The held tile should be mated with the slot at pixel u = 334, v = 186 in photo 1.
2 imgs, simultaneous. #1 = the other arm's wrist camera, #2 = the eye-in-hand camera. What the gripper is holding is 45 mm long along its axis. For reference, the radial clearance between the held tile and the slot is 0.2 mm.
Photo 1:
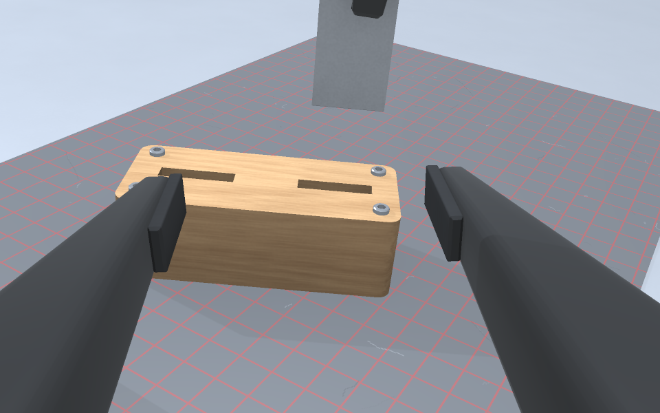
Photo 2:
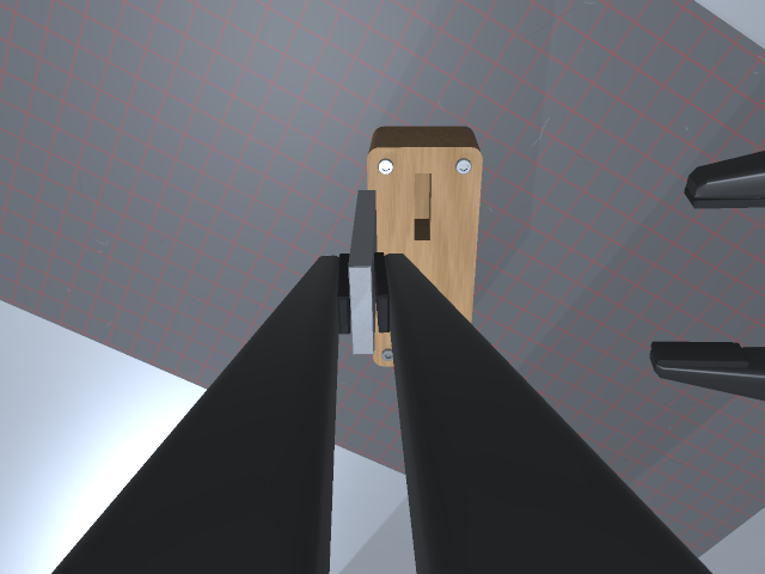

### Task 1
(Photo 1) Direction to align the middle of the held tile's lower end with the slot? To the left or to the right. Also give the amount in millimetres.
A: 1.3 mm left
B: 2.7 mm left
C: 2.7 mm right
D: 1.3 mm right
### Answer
A
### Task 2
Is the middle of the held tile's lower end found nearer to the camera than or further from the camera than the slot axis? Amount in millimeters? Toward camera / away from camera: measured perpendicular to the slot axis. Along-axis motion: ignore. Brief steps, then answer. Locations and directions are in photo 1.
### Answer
Photo 1: tip at (347, 105), slot at (334, 186)
Photo 2: tip at (368, 226), slot at (422, 207)
Let g be the gap along the axis, d the offset away from photo 1's camera, and s the offset to the right in photo 1
s ≈ 1.3 mm
In photo 1 it looks 24.2 mm out along the axis: 0.88 g + 0.48 d = 24.2
In photo 2 it looks -15.1 mm across the axis (right is positive): -1.0 d + 0.08 s = -15.1
Solving: g = 19.2 mm, d = 15.2 mm
Answer: further, 15.2 mm
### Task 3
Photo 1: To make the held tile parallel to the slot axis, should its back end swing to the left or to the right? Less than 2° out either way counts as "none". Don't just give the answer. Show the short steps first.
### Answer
Tip at (347, 105)
20 mm back along its center line: (354, 39)
If it were straight, that would be at (354, 39)
The difference has a component of 0.1 px to the left
At about 3.57 px/mm, that's 0.1 / 3.57 = 0.0 mm
Its back end leans asin(0.0 / 20) = 0° that way
Answer: none
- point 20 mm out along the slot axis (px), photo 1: (341, 123)
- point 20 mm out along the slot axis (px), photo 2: (423, 234)
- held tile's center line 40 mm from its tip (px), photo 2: (362, 300)
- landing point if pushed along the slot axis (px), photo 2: (372, 202)
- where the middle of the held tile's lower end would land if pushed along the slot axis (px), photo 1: (341, 163)
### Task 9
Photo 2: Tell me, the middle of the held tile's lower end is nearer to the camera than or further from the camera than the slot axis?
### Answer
nearer
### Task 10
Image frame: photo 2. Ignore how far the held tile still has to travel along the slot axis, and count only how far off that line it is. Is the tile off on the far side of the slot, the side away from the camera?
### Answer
No
